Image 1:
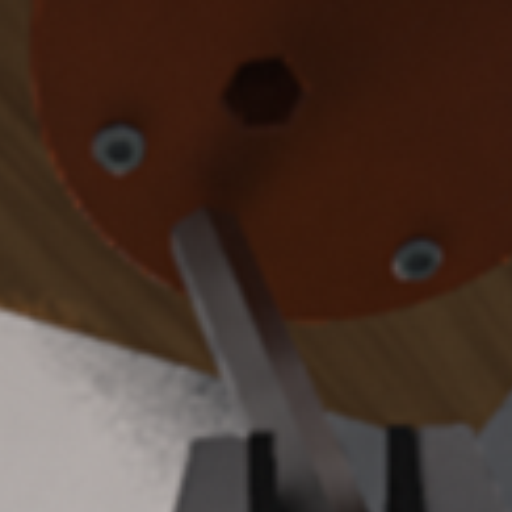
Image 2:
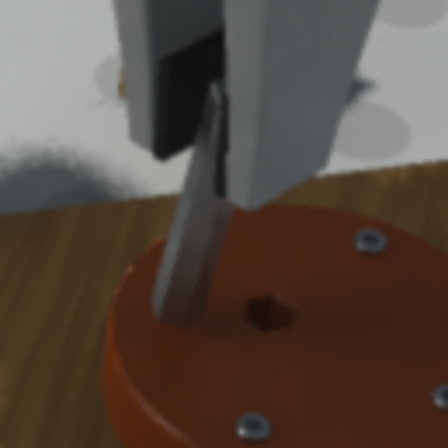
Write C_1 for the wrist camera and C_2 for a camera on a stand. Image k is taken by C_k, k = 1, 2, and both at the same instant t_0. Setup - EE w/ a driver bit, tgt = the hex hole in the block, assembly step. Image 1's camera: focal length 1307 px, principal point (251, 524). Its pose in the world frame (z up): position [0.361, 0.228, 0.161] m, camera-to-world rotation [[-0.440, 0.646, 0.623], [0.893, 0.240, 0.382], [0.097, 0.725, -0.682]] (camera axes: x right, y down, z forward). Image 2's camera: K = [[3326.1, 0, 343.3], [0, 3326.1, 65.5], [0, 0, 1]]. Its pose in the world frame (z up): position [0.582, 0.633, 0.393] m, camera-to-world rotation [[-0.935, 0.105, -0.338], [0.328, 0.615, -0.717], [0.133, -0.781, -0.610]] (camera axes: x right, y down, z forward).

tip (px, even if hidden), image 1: (204, 233)
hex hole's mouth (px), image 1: (264, 96)
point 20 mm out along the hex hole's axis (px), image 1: (285, 201)
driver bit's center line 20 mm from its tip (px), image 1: (254, 352)
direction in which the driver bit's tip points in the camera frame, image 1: [-0.28, -0.75, 0.60]
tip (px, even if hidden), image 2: (175, 310)
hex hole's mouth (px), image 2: (268, 311)
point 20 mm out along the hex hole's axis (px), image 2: (283, 217)
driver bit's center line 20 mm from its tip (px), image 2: (197, 233)
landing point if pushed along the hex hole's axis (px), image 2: (173, 325)
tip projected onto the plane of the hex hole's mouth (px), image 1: (202, 217)
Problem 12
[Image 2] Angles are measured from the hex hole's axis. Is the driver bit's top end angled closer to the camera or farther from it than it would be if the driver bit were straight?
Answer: It's angled closer to the camera.
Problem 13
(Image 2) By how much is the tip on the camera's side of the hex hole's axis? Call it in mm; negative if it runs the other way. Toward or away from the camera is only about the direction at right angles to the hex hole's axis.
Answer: 6.5
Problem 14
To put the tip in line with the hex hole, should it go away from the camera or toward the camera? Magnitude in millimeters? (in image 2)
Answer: 6.5 mm away
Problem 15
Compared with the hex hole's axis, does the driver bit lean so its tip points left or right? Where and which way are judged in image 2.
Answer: left
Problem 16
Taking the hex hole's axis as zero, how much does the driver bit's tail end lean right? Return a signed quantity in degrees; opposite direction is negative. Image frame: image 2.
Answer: 5.1
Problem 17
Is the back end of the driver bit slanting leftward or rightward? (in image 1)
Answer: It slants rightward.
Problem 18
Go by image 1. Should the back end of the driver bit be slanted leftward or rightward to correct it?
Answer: It should be slanted leftward.
